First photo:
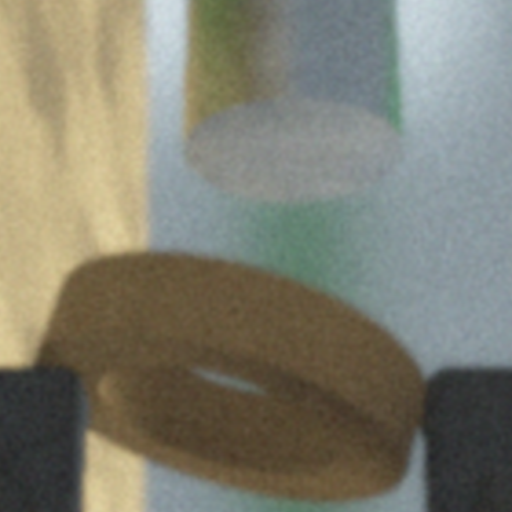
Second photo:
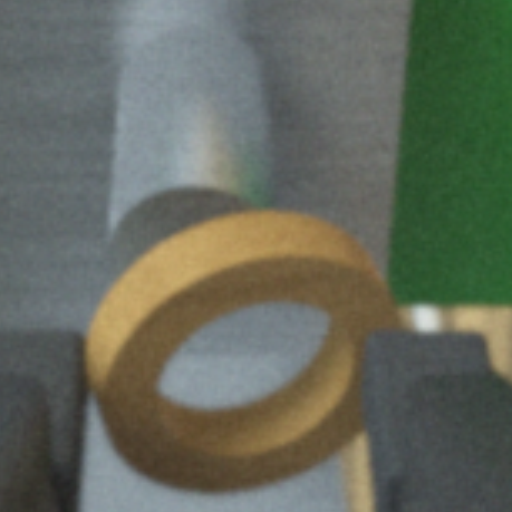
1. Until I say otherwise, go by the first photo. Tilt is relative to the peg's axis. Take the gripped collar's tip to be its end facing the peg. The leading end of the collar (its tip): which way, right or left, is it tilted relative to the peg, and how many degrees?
Right, 16°
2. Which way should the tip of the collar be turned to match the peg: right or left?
Left
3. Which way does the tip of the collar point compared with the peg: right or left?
Right
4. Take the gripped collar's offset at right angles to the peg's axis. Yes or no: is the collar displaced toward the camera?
No
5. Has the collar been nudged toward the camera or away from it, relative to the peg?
Away from it
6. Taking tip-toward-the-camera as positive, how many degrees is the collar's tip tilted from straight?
-2 degrees
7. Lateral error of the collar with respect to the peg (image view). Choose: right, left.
Left
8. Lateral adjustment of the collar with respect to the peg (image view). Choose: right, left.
Right
